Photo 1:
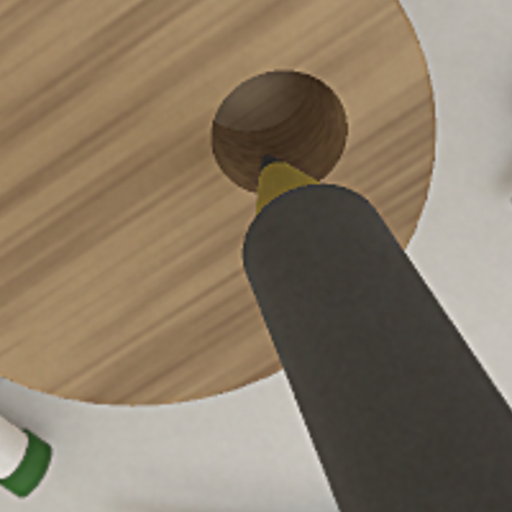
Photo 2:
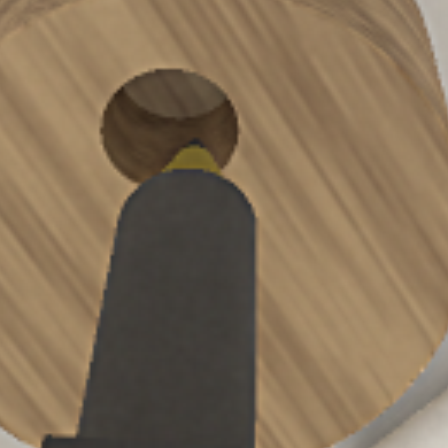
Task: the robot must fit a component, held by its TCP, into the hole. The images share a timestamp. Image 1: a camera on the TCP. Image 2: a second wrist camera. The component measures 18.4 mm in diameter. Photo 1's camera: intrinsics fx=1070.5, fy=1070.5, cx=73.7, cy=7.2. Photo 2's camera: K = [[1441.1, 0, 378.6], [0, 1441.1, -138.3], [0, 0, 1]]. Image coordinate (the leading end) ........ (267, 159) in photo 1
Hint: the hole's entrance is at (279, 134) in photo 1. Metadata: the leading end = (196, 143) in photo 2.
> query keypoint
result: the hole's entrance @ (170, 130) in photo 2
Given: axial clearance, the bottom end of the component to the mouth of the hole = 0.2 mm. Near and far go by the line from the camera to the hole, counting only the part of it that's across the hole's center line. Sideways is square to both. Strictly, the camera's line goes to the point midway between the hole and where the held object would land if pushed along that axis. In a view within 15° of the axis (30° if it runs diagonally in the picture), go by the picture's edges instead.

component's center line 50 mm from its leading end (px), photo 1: (378, 370)
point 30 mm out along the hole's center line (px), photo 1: (329, 238)
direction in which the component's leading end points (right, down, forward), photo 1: [-0.06, -0.31, 0.95]
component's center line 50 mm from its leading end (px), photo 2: (176, 339)
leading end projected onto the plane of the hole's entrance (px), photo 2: (196, 143)
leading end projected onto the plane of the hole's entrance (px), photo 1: (266, 159)

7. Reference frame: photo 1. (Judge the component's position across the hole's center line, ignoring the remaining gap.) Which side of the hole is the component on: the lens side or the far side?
the far side

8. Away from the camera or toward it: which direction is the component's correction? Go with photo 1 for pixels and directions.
Toward the camera.

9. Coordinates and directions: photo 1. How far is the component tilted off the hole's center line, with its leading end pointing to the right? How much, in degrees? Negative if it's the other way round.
-2

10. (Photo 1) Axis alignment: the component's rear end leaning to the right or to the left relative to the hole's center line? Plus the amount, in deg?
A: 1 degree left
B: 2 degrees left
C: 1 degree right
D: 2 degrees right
D

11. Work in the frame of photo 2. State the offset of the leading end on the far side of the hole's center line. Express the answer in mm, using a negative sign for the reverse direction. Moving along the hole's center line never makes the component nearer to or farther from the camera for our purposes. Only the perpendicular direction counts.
1.6
